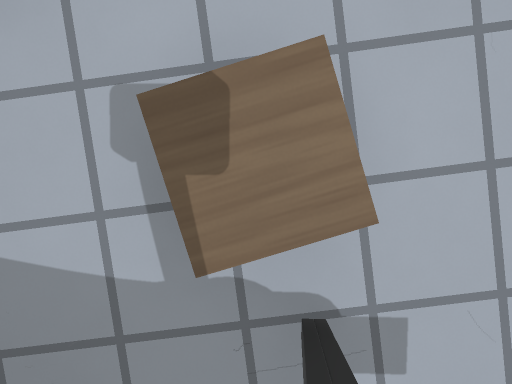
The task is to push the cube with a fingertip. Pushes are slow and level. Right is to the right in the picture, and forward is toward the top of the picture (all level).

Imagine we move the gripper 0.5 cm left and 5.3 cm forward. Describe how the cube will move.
It slides, and turns counterclockwise by about 15° (seen from above).

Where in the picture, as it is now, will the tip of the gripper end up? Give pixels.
[301, 184]

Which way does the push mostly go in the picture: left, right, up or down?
up

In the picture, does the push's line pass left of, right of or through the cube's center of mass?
Right of it

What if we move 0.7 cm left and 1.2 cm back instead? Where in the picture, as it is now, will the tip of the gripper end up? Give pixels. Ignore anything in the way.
[293, 357]
